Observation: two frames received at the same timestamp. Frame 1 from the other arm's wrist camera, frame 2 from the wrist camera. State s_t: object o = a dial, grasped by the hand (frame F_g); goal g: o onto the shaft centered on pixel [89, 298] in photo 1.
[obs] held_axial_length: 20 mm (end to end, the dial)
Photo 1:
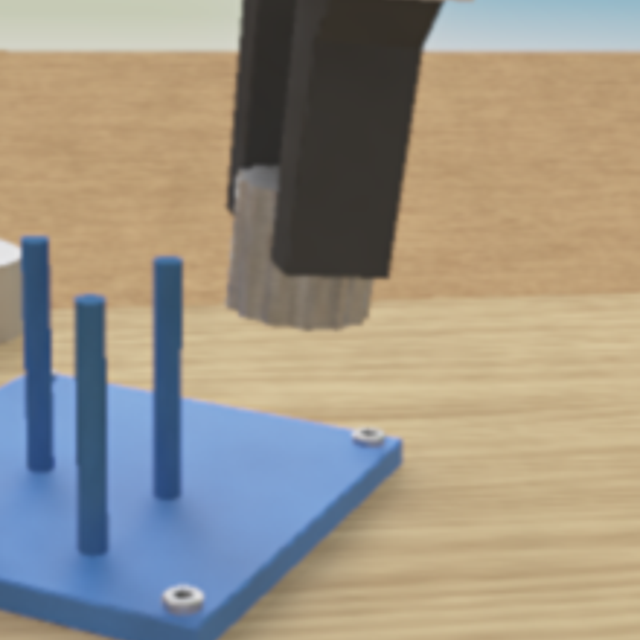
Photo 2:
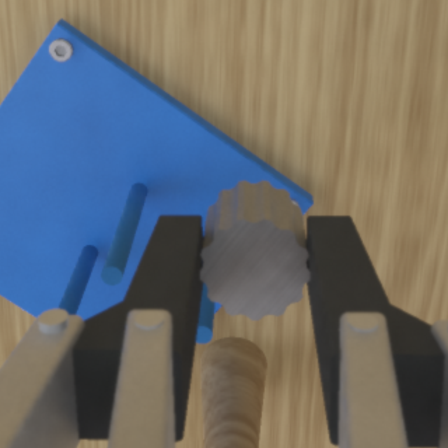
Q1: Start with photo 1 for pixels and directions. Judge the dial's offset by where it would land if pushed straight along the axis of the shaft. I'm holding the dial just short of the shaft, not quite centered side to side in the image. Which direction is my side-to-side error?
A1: Rightward.
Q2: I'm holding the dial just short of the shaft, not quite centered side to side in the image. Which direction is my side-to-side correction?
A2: Leftward.
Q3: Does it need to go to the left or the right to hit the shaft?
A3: left
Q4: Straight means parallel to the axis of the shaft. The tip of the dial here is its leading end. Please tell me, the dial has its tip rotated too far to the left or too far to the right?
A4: Too far to the left.
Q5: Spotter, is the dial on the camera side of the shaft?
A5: Yes
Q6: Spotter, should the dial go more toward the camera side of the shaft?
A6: No
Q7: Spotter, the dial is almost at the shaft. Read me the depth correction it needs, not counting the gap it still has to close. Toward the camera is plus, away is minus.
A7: -6.9 mm
